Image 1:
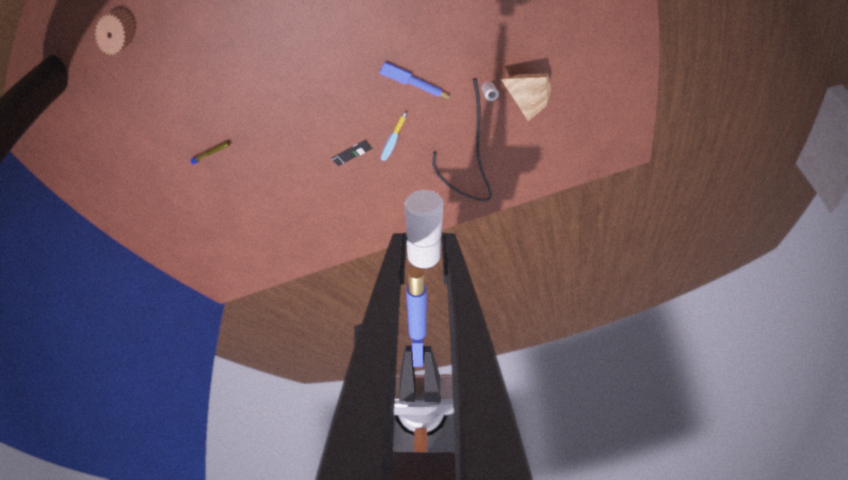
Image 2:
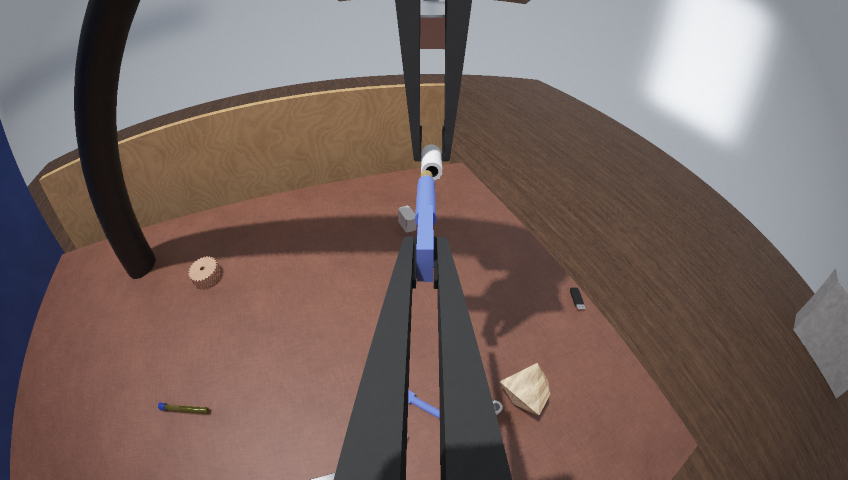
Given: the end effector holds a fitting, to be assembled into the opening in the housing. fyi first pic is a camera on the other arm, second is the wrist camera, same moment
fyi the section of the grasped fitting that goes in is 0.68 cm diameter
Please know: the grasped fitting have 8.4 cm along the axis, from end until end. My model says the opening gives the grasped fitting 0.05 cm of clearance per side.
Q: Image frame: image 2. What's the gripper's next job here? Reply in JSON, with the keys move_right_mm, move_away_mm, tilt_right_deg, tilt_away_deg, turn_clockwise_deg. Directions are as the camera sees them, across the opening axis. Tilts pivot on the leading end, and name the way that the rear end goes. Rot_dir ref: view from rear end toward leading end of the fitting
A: {"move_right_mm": 3.2, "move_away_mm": 2.2, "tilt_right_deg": 0, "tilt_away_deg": 6, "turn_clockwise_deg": 0}
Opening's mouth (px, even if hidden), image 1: (424, 255)
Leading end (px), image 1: (416, 272)
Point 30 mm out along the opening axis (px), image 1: (424, 292)
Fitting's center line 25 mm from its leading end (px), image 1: (416, 305)
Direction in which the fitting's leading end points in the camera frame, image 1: [0.01, -0.72, -0.70]
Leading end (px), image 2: (426, 175)
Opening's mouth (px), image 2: (431, 171)
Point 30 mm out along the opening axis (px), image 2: (432, 196)
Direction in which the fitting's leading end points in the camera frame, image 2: [0.01, -0.54, 0.84]
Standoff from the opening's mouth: 10 mm
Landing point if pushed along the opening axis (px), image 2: (426, 168)
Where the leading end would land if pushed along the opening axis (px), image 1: (415, 259)
